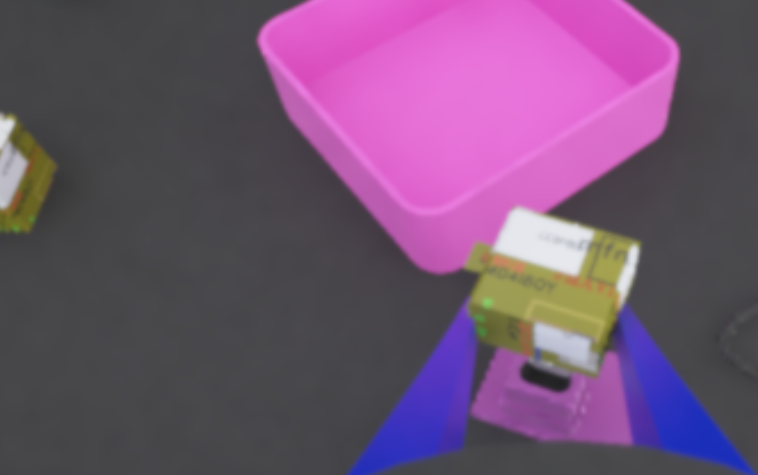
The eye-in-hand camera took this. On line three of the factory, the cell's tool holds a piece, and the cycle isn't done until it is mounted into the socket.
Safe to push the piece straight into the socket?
Not yet. Move the piece 2.2 mm left and 3.0 mm farther from the camera. Then guide it straight in.
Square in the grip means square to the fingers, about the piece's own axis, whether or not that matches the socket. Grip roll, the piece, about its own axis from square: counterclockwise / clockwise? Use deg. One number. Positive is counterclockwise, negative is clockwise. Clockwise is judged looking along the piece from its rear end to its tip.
-20
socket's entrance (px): (545, 376)
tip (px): (553, 363)
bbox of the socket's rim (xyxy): [519, 360, 571, 392]
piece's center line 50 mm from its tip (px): (554, 275)
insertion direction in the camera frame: [0.00, 0.50, 0.86]
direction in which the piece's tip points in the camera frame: [0.01, 0.50, 0.86]
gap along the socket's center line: 16.5 mm
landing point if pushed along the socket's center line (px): (552, 385)
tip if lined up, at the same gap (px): (545, 353)
